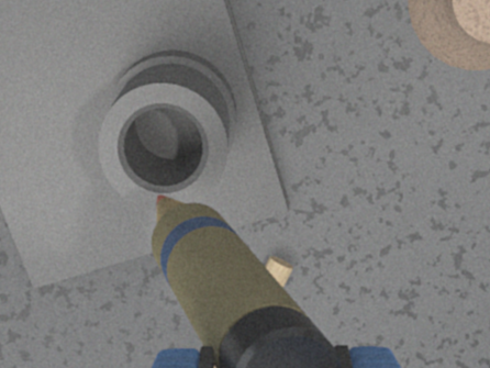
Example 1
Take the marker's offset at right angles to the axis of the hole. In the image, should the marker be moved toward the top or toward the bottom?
Top
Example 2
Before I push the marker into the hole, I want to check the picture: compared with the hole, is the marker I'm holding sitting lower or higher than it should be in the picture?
lower
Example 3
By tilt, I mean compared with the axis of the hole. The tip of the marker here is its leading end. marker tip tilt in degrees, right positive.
-14.2
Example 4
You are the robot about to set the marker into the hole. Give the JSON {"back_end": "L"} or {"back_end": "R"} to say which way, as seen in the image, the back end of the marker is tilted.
{"back_end": "R"}
